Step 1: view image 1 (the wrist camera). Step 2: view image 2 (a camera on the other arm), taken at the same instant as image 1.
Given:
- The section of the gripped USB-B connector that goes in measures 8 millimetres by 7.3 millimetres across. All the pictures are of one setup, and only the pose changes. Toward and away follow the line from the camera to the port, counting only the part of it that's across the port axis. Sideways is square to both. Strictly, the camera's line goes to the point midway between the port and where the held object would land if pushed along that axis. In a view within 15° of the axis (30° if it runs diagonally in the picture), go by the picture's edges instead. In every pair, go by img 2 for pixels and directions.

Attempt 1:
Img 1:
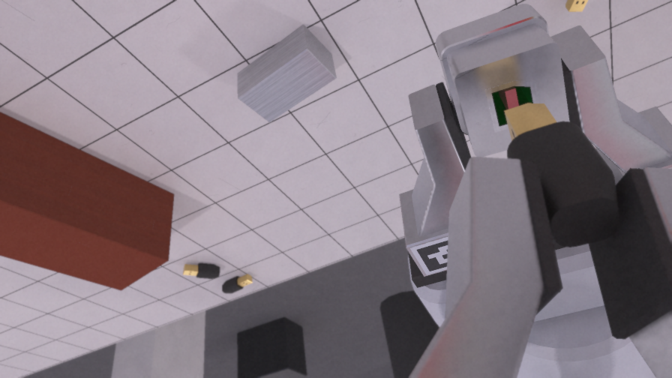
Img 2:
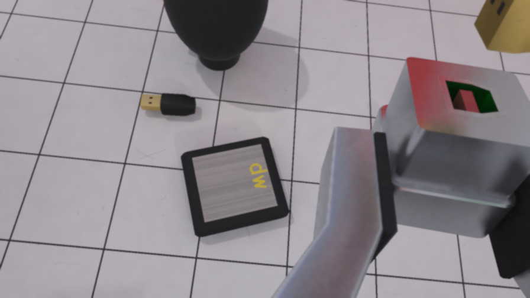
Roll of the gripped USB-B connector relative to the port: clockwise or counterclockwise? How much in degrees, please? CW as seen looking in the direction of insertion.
Counterclockwise, 1°

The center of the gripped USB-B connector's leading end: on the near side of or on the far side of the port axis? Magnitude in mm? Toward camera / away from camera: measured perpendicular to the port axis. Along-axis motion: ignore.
Far side, 1.3 mm

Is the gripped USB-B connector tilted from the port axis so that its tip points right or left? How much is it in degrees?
0°

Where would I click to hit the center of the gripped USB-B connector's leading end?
[502, 40]

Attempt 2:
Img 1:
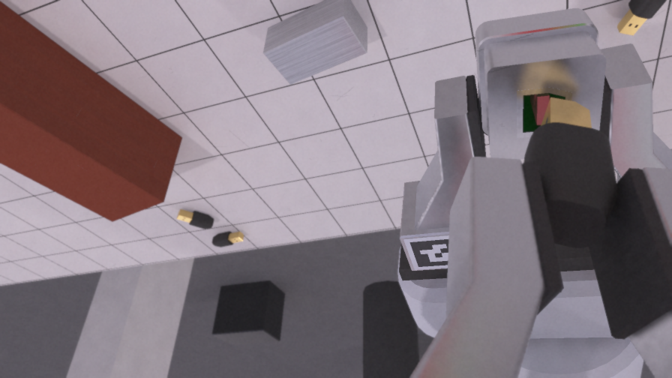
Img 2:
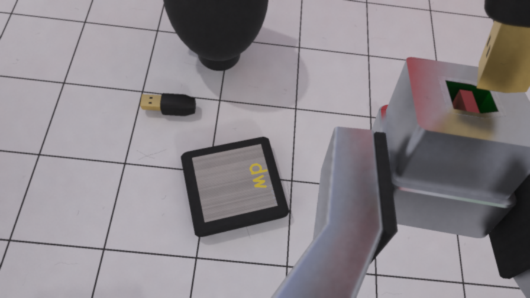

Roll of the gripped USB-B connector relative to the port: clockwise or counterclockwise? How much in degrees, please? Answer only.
Clockwise, 14°

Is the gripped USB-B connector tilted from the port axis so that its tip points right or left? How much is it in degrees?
Right, 7°

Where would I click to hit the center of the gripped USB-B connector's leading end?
[500, 79]

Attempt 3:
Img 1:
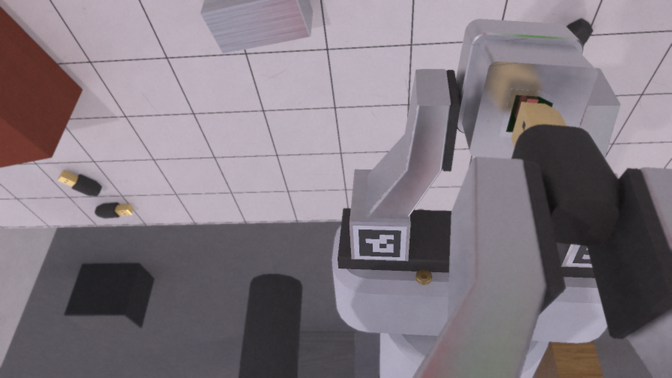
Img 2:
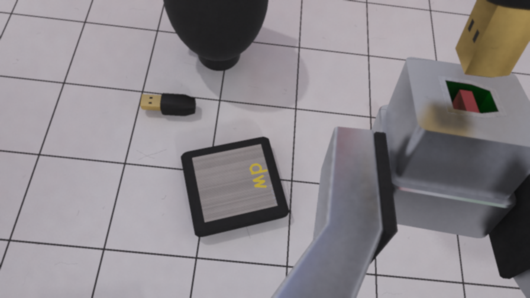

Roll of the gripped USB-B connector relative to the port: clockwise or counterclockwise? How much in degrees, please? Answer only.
0°

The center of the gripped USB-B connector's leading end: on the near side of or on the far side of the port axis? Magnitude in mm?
Far side, 0.9 mm

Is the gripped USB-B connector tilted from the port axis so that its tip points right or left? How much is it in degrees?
Right, 2°

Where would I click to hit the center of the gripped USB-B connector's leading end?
[481, 64]
